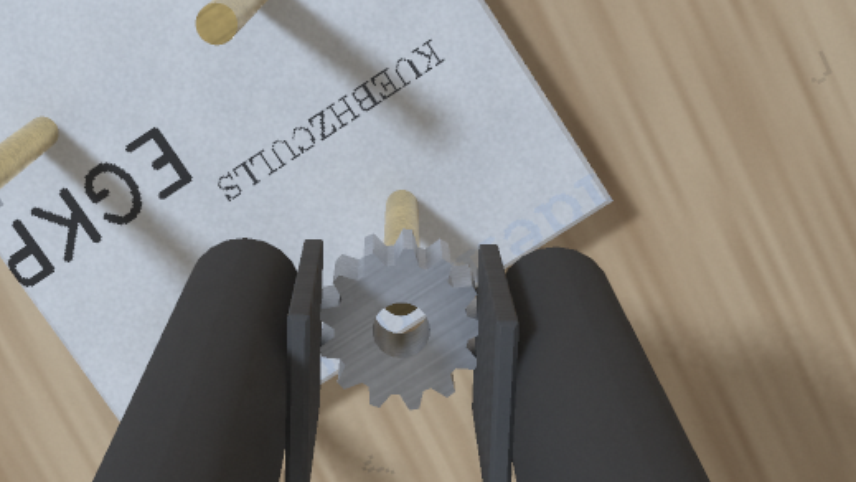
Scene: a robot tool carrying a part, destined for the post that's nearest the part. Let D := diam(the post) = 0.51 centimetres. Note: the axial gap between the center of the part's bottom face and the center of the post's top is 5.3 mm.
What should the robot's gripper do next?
It's lined up and straight, so slide it straight on.
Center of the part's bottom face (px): (400, 306)
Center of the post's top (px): (400, 296)
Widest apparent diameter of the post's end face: 41 px
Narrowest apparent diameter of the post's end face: 39 px
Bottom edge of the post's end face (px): (400, 315)
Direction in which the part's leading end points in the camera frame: [0.03, -0.23, 0.97]
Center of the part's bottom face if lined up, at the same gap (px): (400, 307)
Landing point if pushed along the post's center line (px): (400, 295)
